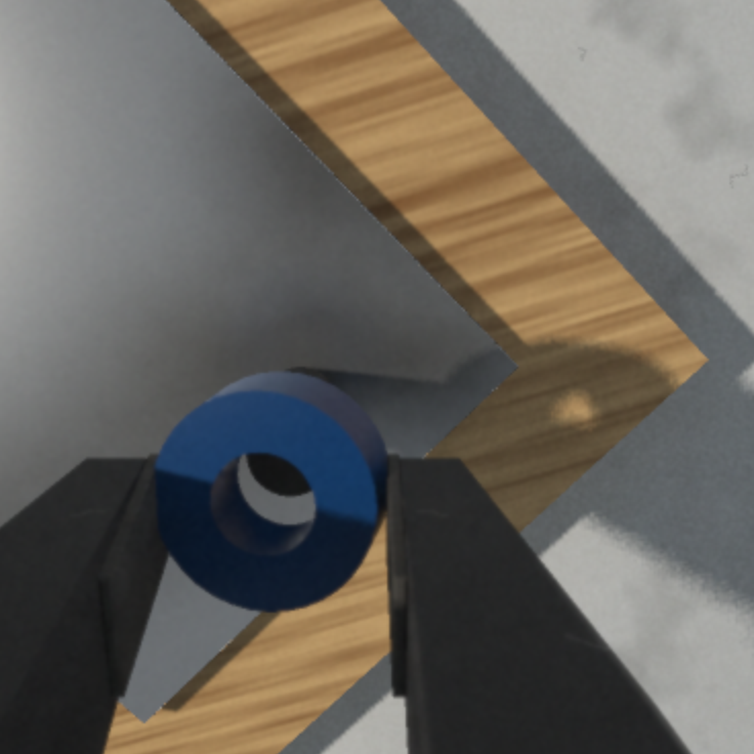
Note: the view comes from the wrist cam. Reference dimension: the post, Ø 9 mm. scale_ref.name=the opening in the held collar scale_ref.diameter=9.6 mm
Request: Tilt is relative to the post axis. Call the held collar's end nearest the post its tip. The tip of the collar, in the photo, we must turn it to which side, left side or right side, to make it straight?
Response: left
